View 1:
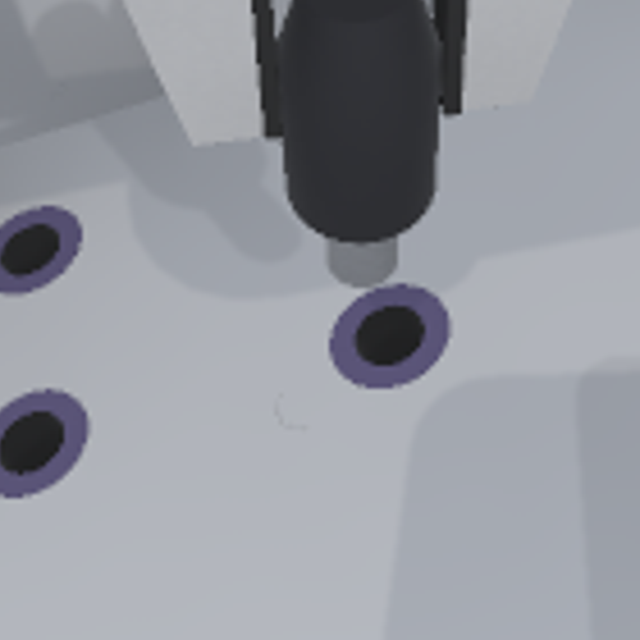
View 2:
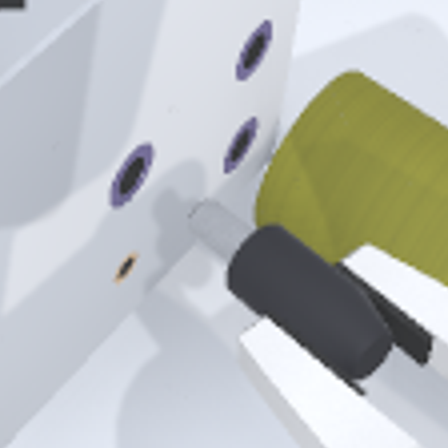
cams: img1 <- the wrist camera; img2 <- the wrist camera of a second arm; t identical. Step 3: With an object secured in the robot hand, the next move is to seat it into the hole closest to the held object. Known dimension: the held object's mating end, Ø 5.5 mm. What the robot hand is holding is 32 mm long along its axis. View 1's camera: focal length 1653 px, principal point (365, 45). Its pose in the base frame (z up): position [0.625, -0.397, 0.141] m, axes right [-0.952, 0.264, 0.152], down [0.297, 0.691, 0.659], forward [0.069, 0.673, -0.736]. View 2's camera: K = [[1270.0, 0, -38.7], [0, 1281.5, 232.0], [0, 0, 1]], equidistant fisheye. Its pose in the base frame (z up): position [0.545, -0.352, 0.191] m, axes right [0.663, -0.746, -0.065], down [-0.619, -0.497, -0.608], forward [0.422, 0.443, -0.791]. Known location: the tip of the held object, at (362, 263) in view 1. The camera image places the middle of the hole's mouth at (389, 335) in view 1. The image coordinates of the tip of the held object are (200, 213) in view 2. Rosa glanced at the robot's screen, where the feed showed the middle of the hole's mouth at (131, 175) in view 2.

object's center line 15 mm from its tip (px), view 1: (360, 146)
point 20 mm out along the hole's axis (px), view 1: (321, 181)
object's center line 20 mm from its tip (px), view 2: (304, 298)
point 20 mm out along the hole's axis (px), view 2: (250, 248)
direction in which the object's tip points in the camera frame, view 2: [-0.55, -0.54, 0.63]
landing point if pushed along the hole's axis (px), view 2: (129, 169)
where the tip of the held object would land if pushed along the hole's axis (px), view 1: (401, 351)

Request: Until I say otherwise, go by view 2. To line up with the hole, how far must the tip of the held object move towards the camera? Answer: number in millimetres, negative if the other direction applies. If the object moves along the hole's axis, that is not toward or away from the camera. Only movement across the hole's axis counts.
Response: -2.0

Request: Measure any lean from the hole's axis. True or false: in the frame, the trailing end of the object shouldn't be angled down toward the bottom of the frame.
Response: True

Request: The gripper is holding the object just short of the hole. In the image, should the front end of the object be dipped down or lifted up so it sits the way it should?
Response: down

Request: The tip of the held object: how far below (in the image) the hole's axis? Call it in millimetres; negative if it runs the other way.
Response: -0.5

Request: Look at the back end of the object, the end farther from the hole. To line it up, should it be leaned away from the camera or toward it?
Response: Away

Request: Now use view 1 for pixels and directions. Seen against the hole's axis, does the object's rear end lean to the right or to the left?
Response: right
